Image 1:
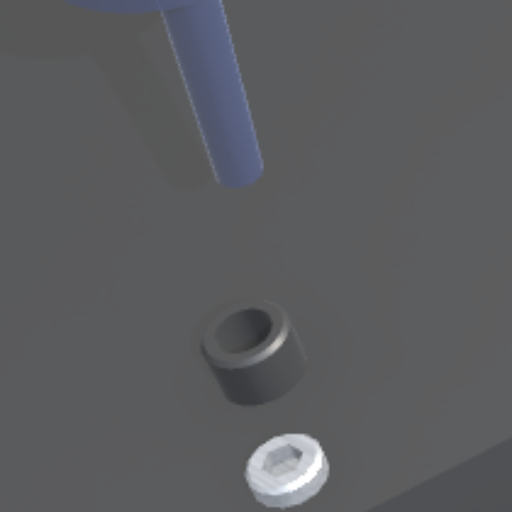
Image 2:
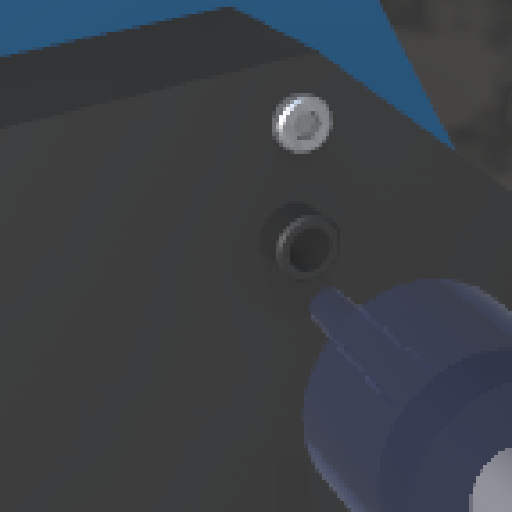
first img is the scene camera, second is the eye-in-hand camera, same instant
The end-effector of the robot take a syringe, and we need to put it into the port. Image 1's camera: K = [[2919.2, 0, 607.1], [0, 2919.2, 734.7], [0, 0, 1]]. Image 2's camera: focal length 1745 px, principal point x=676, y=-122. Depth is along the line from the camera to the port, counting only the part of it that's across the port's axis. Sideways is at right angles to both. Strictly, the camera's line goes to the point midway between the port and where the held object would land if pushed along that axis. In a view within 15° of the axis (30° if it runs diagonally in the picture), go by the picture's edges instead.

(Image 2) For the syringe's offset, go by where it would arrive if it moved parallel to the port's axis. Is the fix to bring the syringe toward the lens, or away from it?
Away from the lens, 3.7 mm.
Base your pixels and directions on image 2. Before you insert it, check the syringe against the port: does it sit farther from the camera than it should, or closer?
Closer
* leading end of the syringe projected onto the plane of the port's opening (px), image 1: x=301, y=306
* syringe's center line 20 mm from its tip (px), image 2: x=404, y=381
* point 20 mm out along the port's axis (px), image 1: x=150, y=140
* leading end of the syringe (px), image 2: x=327, y=306
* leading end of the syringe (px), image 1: x=239, y=171
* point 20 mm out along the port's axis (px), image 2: x=401, y=314
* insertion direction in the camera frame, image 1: [0.25, 0.60, 0.76]
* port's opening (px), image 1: x=243, y=330
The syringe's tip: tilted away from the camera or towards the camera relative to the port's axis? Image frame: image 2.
away
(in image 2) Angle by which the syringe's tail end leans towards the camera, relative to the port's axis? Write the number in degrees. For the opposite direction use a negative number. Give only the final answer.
6
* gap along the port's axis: 14.3 mm
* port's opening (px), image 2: x=310, y=249
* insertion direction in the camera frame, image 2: [-0.61, -0.15, 0.78]
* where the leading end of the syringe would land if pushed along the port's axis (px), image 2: x=266, y=258
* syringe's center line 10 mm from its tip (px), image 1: x=208, y=66
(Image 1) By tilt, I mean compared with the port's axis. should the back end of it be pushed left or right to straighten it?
left
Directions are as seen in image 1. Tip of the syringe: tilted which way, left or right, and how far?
7° to the left
